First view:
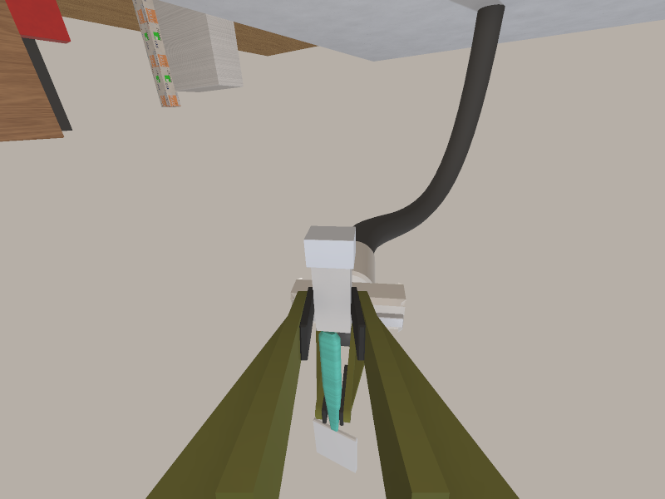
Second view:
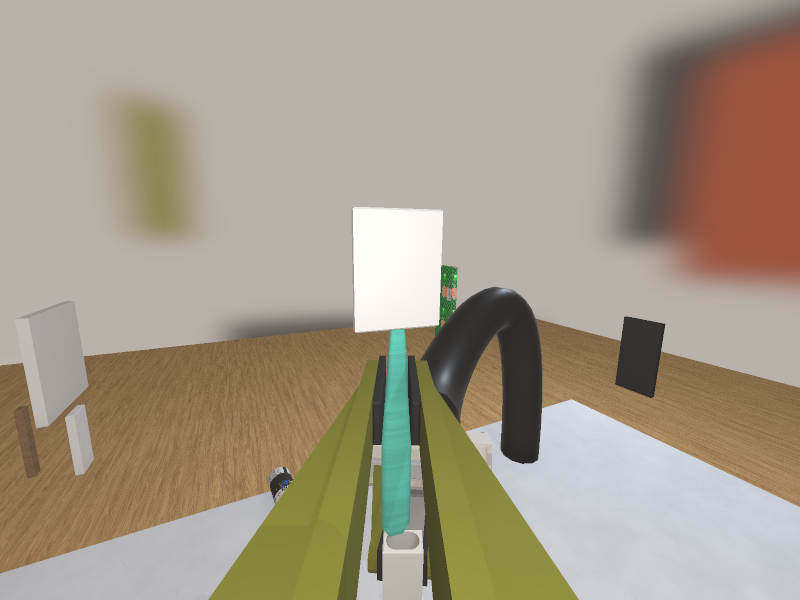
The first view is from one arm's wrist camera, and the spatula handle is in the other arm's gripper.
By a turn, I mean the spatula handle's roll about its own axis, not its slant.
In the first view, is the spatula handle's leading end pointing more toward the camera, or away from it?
Toward

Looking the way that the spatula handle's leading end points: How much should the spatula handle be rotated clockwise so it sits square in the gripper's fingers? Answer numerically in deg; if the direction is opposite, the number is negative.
+18

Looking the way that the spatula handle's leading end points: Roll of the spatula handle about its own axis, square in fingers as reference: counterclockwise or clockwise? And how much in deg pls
Counterclockwise, 18 deg

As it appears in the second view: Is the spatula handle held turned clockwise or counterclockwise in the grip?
Counterclockwise

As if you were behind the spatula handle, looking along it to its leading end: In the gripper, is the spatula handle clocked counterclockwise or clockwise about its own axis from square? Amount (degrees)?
Counterclockwise, 18 deg
